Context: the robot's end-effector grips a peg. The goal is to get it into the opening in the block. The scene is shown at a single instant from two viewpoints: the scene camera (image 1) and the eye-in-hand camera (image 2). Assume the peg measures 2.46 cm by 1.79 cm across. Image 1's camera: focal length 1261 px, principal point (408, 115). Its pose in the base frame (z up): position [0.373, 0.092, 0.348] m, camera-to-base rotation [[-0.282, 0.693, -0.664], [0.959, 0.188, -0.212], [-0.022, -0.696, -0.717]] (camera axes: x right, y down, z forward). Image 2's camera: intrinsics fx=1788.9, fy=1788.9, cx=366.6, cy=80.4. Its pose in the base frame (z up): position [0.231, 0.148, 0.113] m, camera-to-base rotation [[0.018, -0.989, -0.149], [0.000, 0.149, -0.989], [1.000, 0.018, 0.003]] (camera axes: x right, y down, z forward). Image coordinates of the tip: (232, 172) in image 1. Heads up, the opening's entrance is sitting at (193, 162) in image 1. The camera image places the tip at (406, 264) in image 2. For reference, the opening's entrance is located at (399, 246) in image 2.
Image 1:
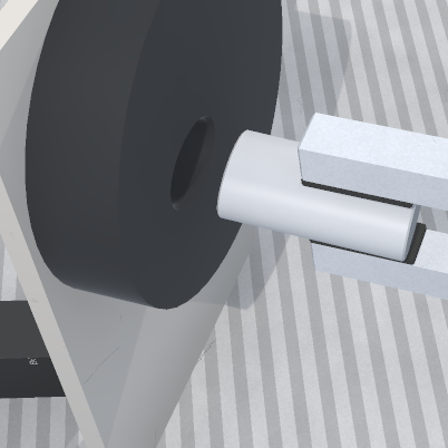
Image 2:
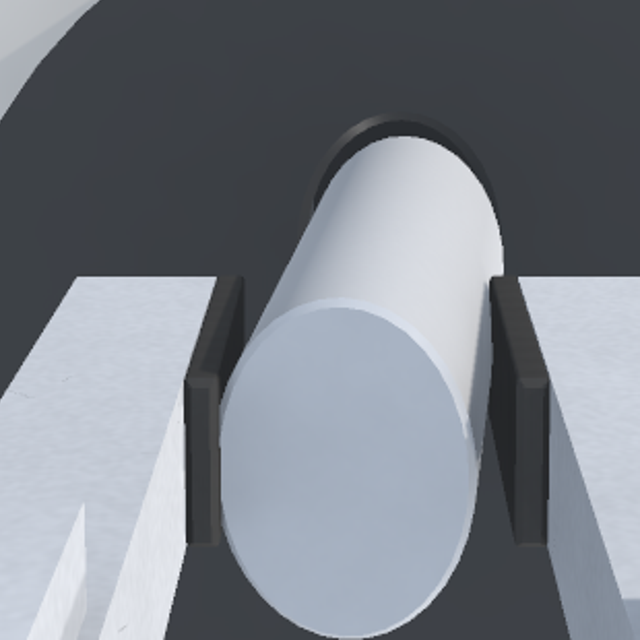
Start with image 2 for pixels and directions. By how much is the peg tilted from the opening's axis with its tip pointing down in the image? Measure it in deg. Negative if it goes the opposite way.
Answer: -3
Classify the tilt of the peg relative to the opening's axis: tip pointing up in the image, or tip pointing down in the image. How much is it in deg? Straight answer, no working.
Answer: up, 3 degrees
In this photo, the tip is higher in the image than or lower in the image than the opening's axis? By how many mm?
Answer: higher, 1.0 mm
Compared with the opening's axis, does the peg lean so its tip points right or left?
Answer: right
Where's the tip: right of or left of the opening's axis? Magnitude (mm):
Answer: right, 0.5 mm
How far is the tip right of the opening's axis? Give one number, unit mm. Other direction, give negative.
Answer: +0.5
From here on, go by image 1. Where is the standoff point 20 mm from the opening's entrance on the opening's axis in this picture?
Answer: (269, 178)
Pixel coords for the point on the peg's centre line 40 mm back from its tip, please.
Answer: (390, 210)
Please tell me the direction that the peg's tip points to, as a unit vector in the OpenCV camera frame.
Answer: [-0.97, -0.22, 0.09]
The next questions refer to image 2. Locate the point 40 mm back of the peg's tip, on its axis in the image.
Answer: (353, 438)
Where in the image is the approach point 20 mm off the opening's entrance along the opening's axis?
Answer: (403, 301)
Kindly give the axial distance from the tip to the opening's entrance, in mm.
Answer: 10.9 mm
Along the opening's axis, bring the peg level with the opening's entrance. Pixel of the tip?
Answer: (403, 236)
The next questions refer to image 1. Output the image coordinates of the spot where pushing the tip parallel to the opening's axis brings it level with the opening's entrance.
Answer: (191, 164)
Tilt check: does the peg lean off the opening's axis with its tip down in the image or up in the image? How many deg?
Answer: up, 1 degree
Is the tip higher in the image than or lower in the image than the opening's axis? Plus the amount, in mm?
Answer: lower, 0.5 mm
